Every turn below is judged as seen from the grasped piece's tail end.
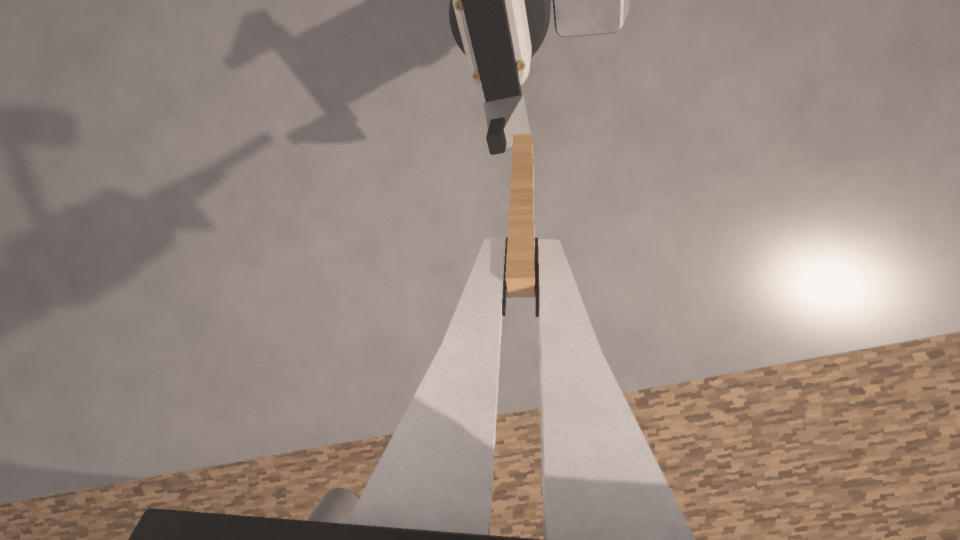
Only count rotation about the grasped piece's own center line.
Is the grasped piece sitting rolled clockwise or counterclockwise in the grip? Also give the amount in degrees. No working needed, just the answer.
4 degrees counterclockwise
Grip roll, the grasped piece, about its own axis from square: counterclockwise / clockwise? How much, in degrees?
4 degrees counterclockwise
